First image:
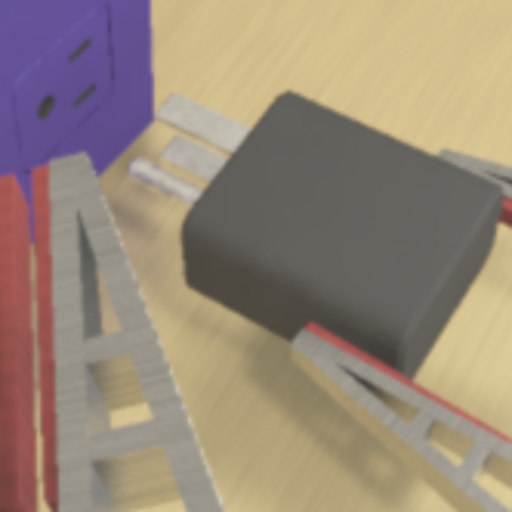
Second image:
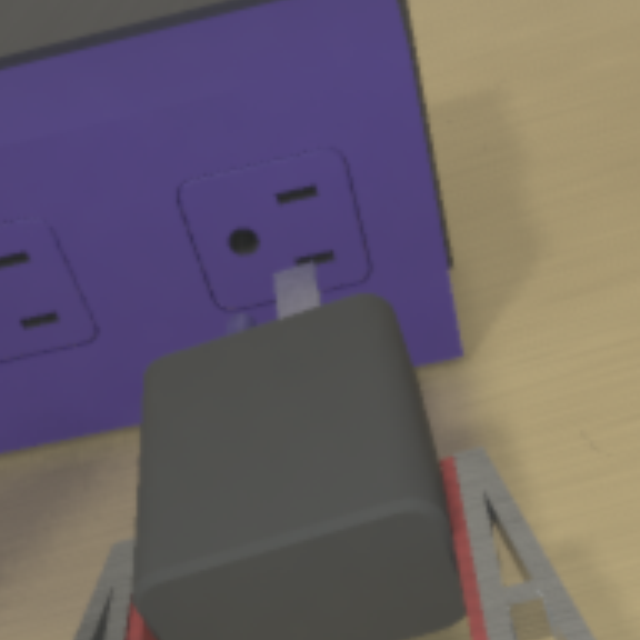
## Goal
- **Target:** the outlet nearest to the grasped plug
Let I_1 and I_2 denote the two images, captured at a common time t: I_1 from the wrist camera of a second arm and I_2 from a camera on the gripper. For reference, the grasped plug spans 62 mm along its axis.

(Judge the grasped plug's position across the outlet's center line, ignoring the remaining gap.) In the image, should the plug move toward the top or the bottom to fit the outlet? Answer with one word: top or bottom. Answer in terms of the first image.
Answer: top
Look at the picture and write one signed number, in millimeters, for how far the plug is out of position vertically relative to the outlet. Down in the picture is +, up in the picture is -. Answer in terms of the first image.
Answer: +1.6 mm
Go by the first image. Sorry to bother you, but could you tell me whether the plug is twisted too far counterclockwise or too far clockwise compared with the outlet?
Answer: Counterclockwise
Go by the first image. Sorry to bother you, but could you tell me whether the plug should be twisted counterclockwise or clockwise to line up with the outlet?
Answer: Clockwise
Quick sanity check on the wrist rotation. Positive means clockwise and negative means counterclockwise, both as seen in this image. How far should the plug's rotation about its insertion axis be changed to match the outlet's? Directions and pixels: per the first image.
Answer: 5°
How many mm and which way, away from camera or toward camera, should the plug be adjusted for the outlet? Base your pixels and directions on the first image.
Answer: 1.2 mm toward the camera.
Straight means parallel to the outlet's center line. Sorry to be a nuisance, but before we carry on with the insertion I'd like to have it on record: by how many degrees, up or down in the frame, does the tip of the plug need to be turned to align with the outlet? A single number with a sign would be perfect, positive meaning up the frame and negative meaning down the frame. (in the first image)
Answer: +2°
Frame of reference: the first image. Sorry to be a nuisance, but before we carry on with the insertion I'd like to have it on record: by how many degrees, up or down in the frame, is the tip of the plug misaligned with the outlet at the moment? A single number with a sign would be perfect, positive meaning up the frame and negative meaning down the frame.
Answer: -2°
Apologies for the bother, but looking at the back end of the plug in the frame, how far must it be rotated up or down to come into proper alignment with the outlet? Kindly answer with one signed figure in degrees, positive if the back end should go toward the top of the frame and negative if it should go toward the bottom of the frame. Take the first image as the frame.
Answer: -2°
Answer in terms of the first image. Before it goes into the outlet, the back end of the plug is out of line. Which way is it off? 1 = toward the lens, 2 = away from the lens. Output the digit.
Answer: 2
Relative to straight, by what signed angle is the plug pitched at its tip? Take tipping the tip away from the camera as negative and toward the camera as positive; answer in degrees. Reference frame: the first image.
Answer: +2°
